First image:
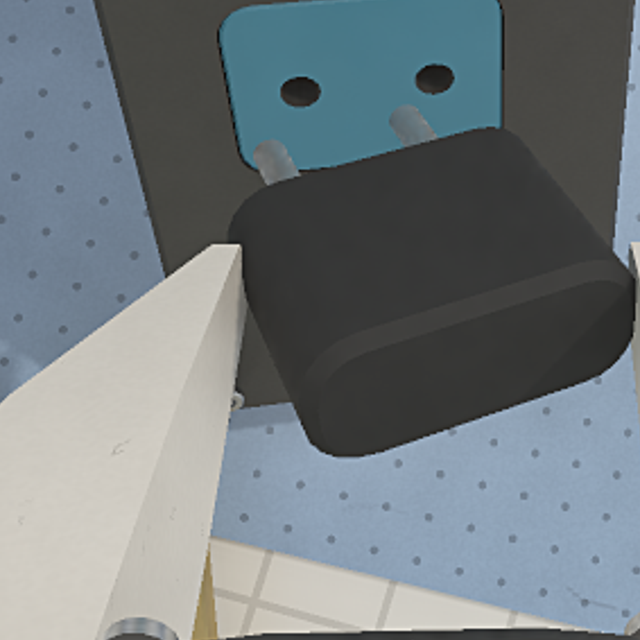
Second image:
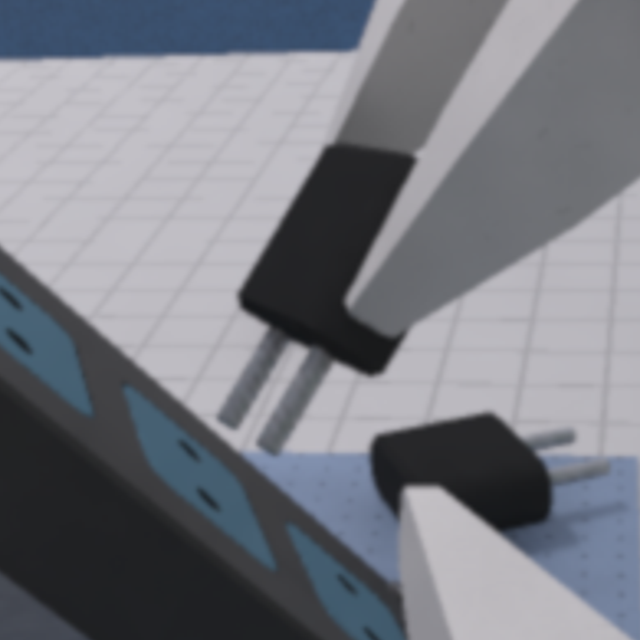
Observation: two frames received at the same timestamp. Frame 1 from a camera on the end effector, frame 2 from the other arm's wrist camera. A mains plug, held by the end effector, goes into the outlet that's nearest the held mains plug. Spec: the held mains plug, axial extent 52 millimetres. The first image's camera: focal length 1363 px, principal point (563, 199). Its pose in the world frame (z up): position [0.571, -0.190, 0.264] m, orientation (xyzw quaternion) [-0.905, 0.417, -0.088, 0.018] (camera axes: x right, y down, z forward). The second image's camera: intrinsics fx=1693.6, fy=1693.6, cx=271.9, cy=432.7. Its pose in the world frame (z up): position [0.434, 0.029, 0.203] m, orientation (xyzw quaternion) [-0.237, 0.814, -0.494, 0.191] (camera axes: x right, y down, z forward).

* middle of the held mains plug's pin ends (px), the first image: (336, 134)
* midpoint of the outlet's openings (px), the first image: (368, 85)
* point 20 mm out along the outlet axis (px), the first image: (381, 183)
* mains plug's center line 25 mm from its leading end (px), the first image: (399, 234)
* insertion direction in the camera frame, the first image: [-0.19, -0.70, 0.69]
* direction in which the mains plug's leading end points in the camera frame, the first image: [-0.43, -0.52, 0.74]
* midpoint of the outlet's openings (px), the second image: (198, 474)
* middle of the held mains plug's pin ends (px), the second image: (245, 437)
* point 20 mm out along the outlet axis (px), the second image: (282, 393)
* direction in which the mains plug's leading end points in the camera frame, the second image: [-0.51, 0.86, 0.00]
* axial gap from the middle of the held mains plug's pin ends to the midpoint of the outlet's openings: 11 mm
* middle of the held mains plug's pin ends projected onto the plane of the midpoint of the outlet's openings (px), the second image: (198, 483)
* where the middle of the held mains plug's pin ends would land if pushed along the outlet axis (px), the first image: (331, 81)

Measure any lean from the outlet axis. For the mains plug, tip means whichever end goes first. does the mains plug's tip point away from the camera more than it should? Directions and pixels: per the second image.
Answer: no

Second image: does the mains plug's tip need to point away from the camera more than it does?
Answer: yes

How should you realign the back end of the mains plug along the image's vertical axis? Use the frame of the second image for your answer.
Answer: Tilt it down

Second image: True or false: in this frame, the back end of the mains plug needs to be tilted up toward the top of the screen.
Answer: False

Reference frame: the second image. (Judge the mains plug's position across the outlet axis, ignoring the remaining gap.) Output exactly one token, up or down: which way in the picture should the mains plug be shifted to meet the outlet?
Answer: up

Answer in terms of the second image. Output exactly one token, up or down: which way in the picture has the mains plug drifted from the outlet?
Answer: down

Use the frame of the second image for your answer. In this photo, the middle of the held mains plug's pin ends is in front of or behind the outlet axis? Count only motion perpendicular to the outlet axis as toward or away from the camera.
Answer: in front

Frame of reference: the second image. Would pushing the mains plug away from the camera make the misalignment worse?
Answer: No

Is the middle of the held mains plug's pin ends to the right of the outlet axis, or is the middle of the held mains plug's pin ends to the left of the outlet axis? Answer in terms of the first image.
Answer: left

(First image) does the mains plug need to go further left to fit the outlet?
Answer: no

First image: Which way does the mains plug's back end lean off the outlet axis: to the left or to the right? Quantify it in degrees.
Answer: 14° right

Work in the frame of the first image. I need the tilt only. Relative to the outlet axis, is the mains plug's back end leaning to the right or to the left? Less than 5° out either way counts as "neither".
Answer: right
